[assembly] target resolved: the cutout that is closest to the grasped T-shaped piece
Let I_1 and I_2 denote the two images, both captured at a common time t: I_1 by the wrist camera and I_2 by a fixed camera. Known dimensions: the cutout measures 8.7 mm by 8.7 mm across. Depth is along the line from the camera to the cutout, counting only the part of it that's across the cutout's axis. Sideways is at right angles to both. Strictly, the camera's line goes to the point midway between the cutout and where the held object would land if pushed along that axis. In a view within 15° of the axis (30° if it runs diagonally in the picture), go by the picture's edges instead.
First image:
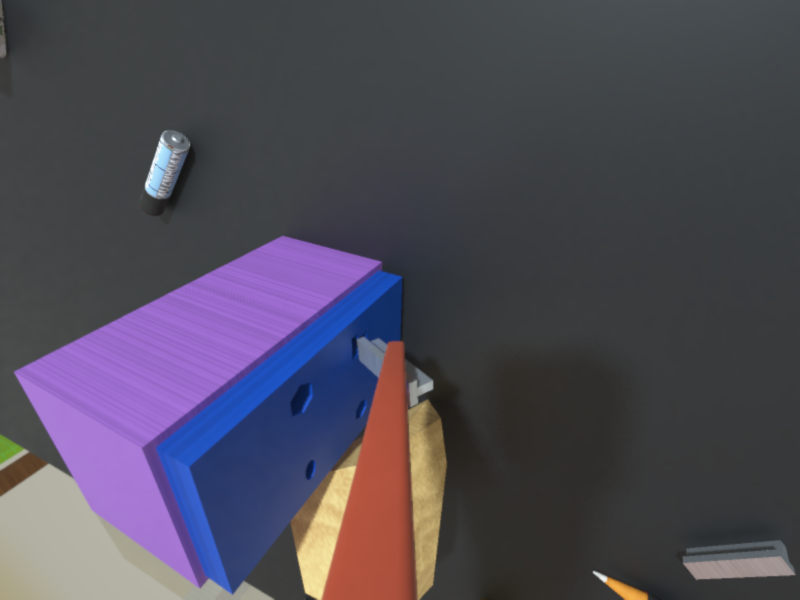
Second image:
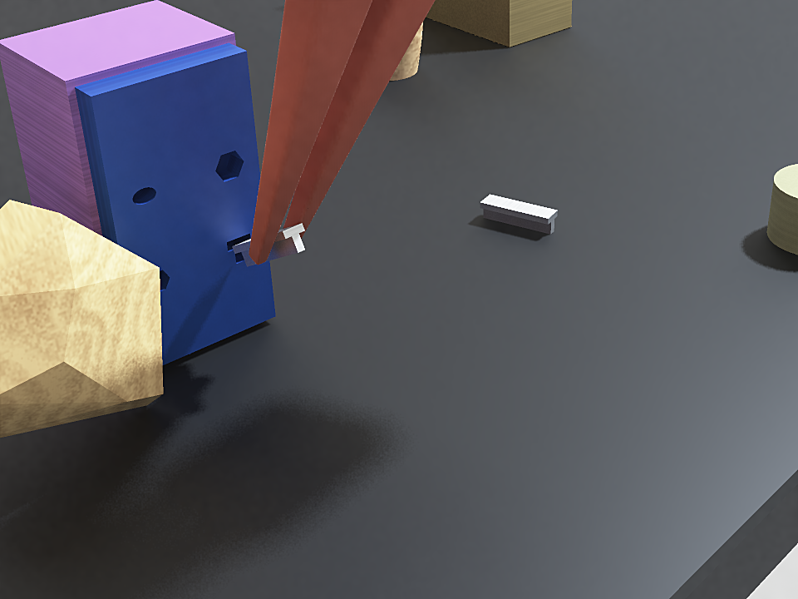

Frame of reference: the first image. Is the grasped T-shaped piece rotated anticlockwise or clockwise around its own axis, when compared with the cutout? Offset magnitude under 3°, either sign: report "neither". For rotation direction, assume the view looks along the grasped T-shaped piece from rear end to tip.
neither
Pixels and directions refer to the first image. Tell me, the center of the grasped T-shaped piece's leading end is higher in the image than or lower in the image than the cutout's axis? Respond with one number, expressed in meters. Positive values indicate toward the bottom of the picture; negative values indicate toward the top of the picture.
0.000
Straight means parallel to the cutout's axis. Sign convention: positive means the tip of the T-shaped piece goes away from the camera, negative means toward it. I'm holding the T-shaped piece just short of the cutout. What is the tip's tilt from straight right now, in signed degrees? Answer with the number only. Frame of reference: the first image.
27
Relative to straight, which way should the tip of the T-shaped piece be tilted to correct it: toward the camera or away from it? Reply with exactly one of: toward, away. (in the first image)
toward
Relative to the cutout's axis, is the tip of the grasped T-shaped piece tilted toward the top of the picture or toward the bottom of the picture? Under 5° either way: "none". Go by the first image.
Up
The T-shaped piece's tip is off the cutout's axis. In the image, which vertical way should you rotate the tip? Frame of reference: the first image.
Down
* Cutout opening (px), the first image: (359, 342)
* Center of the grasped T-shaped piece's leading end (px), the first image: (368, 345)
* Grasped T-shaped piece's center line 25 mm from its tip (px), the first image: (414, 383)
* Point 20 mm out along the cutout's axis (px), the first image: (415, 362)
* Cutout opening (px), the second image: (240, 249)
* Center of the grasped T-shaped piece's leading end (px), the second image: (246, 253)
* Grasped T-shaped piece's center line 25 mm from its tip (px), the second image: (290, 241)
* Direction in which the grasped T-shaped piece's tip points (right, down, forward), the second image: [-0.63, 0.13, 0.77]
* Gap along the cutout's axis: 0.003 m
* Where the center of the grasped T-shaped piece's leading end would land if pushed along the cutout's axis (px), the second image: (240, 250)
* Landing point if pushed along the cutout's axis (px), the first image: (359, 342)
